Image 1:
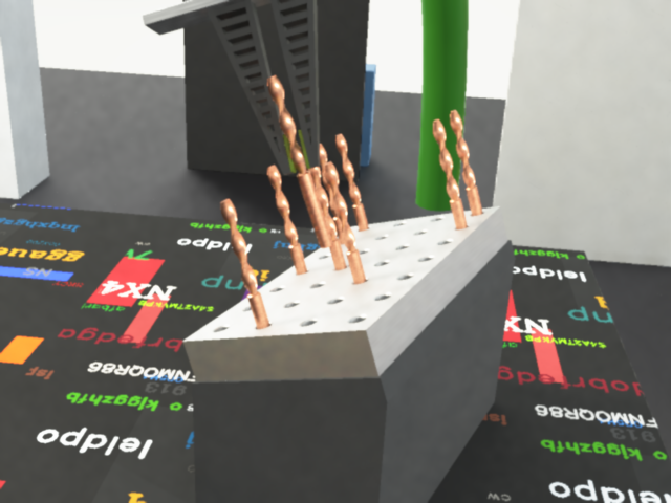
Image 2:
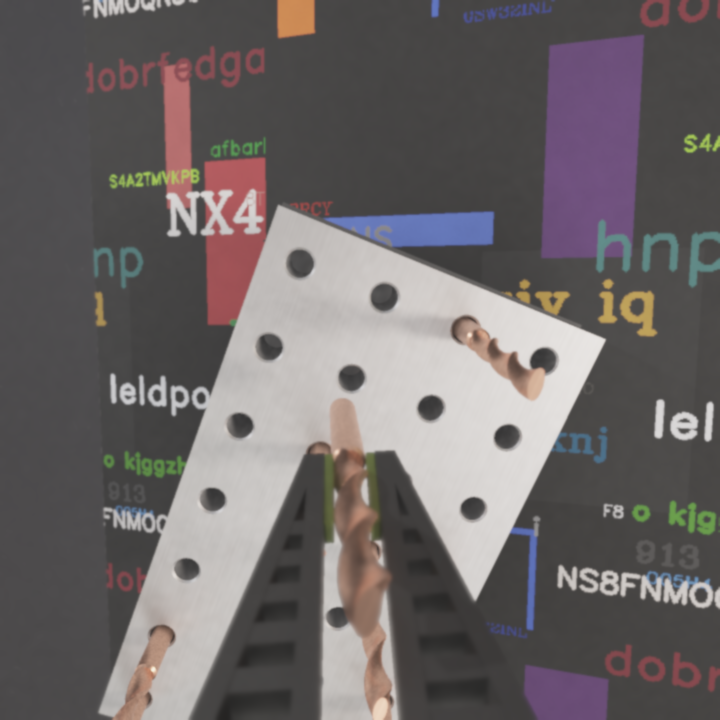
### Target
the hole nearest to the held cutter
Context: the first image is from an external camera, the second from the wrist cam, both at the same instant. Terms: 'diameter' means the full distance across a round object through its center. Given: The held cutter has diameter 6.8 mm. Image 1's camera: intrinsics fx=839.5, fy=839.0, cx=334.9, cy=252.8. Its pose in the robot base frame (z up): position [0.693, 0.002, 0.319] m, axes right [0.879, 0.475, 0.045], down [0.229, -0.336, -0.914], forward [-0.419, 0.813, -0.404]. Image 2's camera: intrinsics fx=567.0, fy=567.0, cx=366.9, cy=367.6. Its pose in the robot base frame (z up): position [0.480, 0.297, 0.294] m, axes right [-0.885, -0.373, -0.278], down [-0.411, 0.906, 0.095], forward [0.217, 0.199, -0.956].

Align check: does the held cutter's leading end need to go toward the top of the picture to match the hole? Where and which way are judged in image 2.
yes

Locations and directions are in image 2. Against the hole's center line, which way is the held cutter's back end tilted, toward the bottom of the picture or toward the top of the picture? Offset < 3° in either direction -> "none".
none

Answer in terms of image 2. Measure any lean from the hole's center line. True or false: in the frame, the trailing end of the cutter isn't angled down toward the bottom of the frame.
True

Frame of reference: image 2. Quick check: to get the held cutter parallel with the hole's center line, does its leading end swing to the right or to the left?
right

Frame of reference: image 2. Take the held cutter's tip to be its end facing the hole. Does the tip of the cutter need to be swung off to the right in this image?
Yes.
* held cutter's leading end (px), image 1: [326, 246]
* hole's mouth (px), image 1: [335, 300]
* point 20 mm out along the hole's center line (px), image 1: [325, 263]
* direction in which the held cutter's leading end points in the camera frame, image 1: [0.30, 0.92, 0.26]
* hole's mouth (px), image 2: [351, 378]
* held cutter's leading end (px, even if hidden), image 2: [342, 409]
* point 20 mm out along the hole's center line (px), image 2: [352, 396]
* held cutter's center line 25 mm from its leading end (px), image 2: [346, 440]
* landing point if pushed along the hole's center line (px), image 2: [342, 382]
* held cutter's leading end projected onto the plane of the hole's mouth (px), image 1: [341, 298]

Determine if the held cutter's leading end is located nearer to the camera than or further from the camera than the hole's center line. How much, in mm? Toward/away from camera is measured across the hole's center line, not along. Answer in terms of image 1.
further, 0.5 mm

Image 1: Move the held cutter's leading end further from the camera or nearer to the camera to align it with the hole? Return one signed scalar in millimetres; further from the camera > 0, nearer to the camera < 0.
-0.5

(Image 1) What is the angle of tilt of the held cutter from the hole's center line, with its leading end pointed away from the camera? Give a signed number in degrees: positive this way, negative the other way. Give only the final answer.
1

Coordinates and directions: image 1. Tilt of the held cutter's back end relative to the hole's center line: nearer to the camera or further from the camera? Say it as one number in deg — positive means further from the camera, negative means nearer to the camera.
-1
